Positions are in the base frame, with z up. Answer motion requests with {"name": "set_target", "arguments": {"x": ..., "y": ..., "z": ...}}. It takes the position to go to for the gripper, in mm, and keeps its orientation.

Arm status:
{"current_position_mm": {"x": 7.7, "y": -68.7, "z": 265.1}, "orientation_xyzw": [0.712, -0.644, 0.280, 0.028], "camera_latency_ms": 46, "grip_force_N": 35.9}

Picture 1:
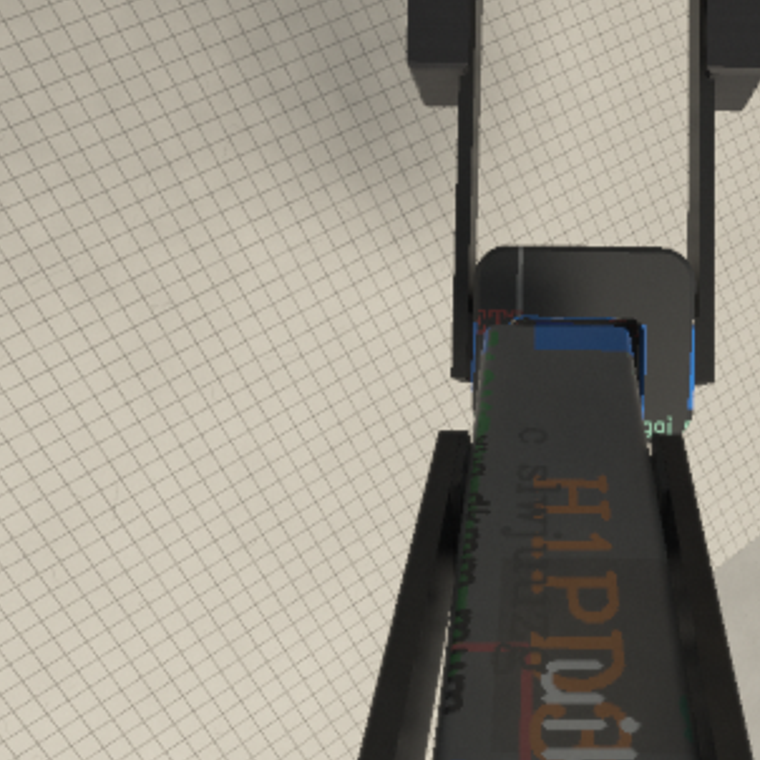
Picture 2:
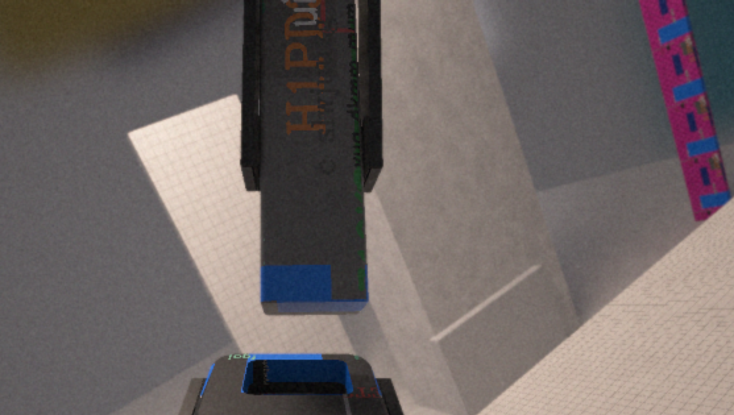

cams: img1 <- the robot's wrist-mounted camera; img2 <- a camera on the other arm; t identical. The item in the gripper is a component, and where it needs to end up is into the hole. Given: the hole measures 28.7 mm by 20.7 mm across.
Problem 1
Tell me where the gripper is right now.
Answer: {"x": 7.7, "y": -68.7, "z": 265.1}
